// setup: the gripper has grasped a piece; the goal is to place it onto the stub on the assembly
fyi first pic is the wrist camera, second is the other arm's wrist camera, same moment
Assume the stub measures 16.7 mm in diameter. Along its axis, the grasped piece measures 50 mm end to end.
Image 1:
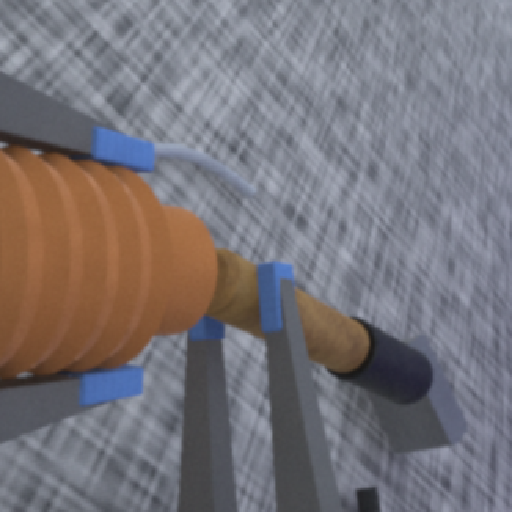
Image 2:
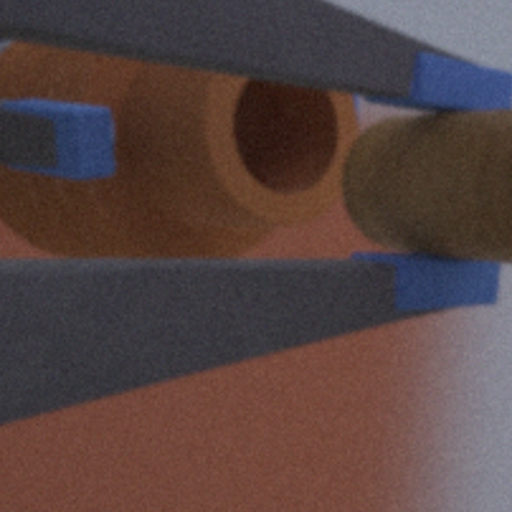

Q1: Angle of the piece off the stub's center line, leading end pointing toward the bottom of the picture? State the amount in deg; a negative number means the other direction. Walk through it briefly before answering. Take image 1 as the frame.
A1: Leading end at (170, 270)
30 mm back along its center line: (47, 264)
If it were straight, that would be at (54, 215)
The difference has a component of 46.8 px toward the bottom of the picture
At about 5.71 px/mm, that's 46.8 / 5.71 = 8.2 mm
Its rear end leans asin(8.2 / 30) = 16° that way, so its leading end points toward the top of the picture
Final answer: -16

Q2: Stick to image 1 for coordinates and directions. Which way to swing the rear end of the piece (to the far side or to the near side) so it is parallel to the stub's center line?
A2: far side

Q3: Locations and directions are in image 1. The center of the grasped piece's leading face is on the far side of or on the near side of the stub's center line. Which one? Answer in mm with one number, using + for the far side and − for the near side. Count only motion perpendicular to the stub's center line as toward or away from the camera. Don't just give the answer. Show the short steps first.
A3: Image 1: leading end at (170, 270), stub at (207, 277)
Image 2: leading end at (288, 128), stub at (395, 182)
Let g be the gap along the axis, d the offset away from image 1's camera, and s the offset downward in image 1
s ≈ 2.2 mm
In image 1 it looks 7.5 mm out along the axis: 0.71 g + 0.7 d - 0.01 s = 7.5
In image 2 it looks -6.9 mm across the axis (down is positive): 0.9 d + 0.43 s = -6.9
Solving: g = 19.2 mm, d = -8.7 mm
Final answer: -8.7
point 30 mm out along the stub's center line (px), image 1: (114, 231)
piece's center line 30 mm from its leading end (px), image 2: (154, 136)
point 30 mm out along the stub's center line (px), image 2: (293, 179)
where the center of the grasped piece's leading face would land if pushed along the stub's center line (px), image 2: (354, 124)
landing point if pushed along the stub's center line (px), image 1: (227, 298)

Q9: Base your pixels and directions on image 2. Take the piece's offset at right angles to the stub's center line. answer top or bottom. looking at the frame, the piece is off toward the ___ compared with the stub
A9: top

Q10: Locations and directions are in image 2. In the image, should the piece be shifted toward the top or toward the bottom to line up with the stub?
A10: Toward the bottom
